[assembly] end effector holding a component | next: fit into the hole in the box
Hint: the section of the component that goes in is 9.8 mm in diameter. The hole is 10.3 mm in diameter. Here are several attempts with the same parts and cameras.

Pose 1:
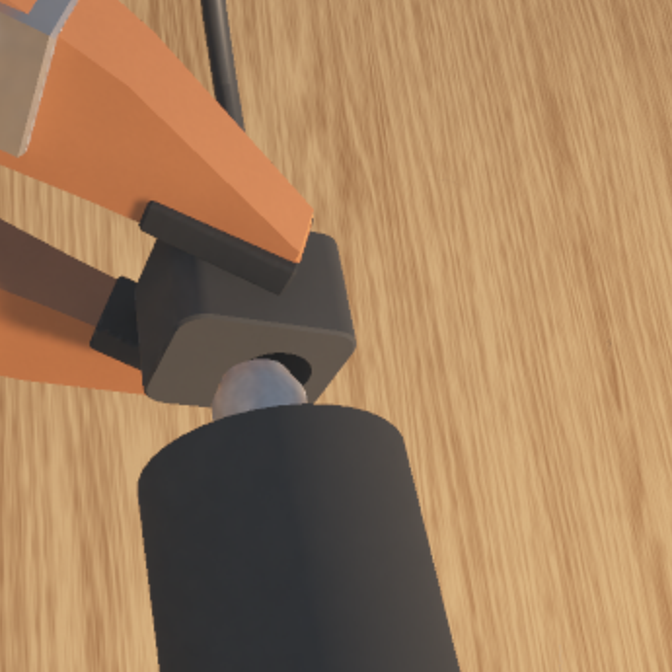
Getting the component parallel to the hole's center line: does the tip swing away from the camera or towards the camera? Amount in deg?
away, 2 degrees
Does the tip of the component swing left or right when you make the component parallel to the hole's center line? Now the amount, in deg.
right, 2 degrees
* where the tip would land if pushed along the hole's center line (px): (236, 260)
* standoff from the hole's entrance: 15.4 mm

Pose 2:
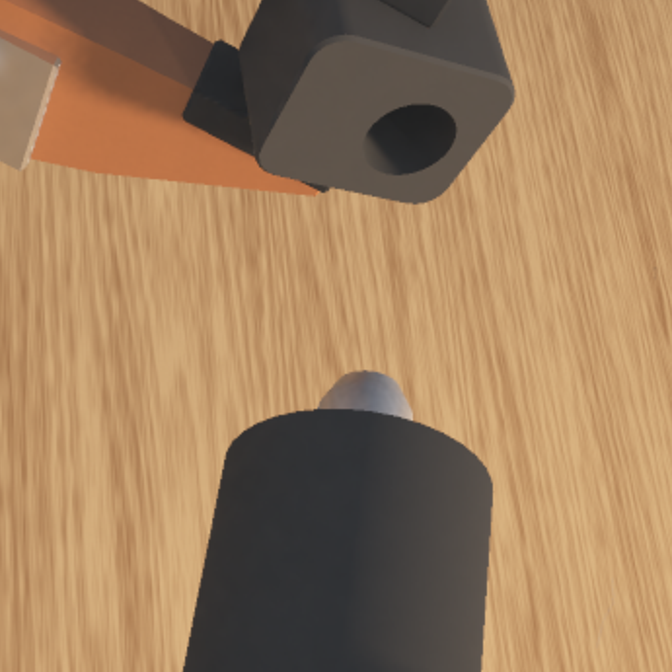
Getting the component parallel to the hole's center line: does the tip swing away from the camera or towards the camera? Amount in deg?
towards, 5 degrees
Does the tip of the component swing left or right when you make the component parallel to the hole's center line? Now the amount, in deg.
left, 15 degrees
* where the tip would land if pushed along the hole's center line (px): (331, 204)
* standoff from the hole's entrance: 25.5 mm

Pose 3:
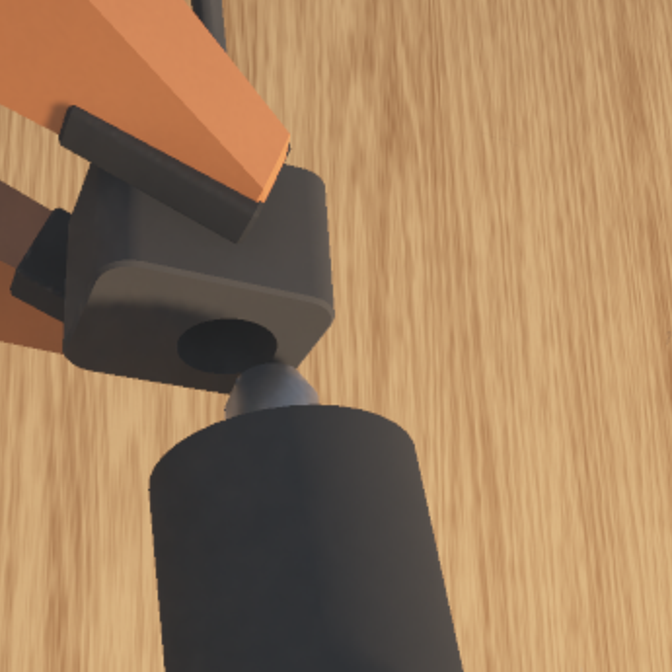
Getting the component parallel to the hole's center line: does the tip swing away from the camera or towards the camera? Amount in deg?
towards, 2 degrees
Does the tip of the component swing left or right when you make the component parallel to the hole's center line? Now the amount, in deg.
right, 5 degrees
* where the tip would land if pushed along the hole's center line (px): (267, 370)
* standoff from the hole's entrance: 1.4 mm

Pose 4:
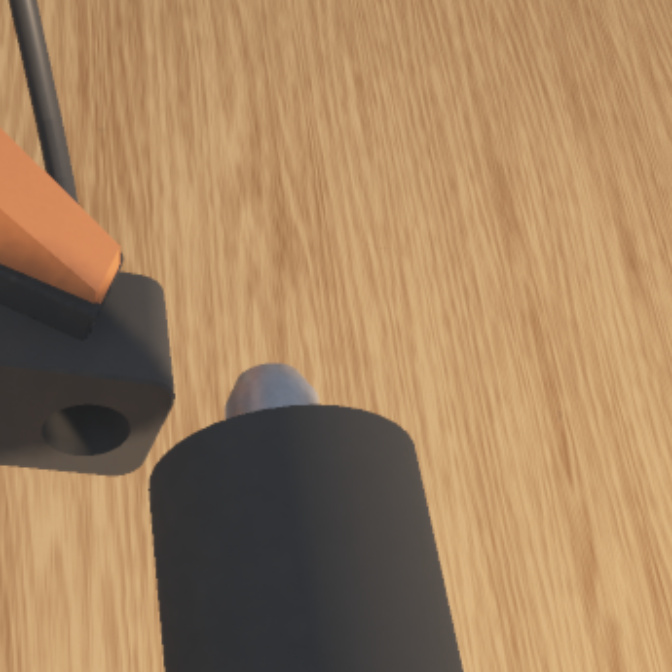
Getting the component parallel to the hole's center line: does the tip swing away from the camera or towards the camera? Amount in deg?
away, 4 degrees
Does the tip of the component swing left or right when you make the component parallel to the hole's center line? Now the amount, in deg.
0 degrees
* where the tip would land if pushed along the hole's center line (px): (261, 343)
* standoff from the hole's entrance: 5.1 mm

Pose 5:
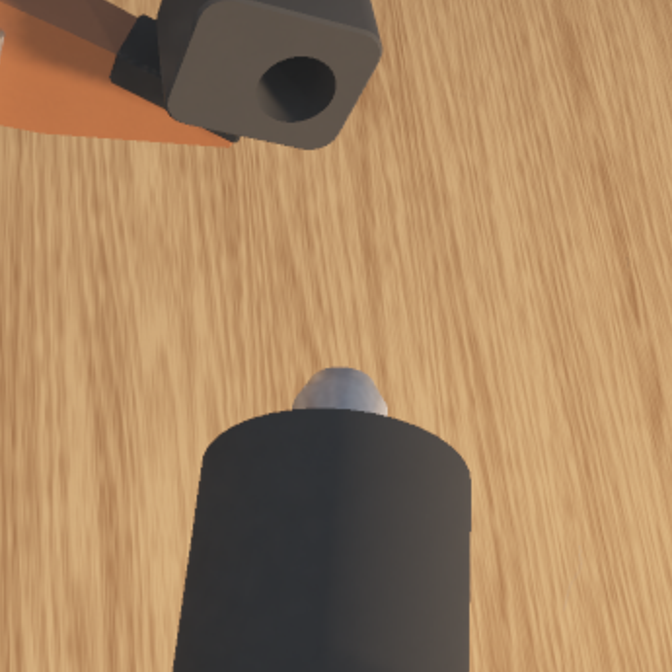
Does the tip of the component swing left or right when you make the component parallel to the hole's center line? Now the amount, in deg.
left, 12 degrees
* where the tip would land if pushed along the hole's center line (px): (286, 79)
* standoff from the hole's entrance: 46.9 mm

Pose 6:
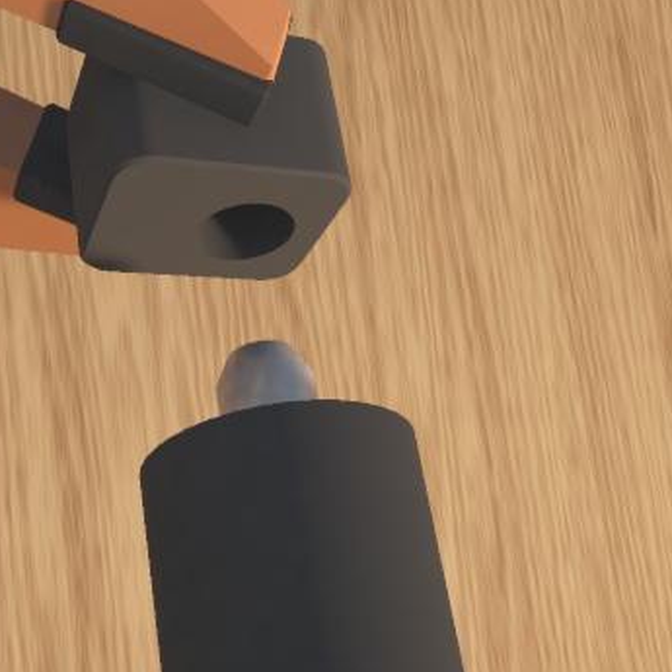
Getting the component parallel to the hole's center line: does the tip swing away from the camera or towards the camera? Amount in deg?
towards, 2 degrees
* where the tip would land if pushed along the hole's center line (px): (244, 251)
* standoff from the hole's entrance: 12.1 mm

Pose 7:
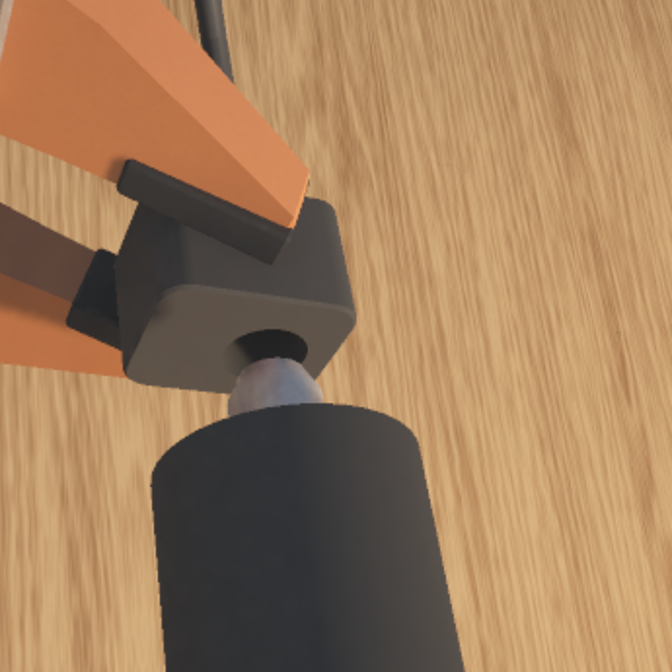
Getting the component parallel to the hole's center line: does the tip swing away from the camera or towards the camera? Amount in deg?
away, 1 degree
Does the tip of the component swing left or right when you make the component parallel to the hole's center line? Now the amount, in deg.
left, 1 degree
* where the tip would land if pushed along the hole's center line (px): (258, 293)
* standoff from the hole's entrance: 10.8 mm

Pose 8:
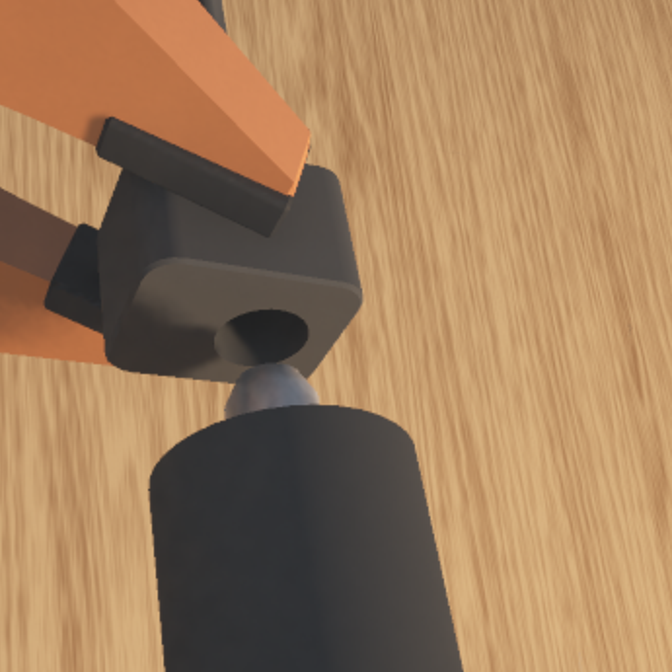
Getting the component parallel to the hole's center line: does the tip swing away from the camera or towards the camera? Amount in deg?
0 degrees
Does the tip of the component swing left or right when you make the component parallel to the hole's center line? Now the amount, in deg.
0 degrees
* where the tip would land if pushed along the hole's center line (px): (261, 338)
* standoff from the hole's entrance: 5.5 mm
